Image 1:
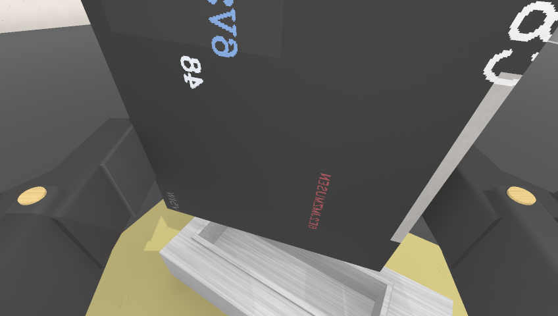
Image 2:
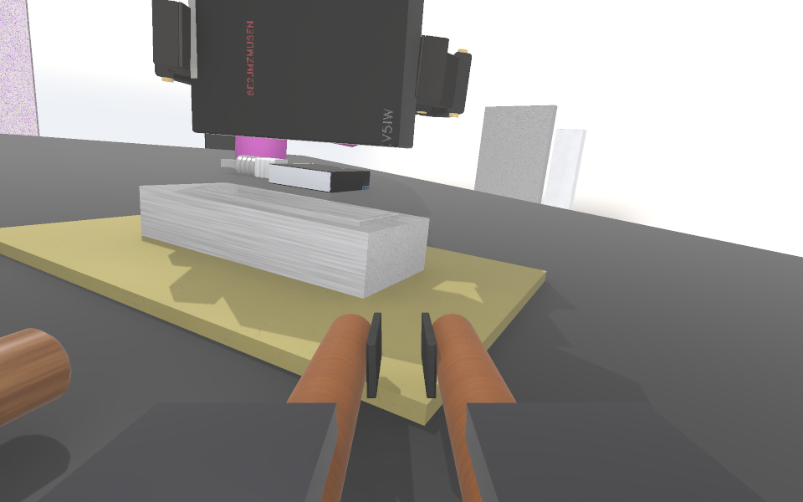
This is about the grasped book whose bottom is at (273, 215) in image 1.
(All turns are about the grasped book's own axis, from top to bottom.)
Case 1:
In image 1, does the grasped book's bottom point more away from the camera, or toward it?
Away

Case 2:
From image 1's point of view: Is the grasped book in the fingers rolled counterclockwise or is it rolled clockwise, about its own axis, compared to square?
Clockwise
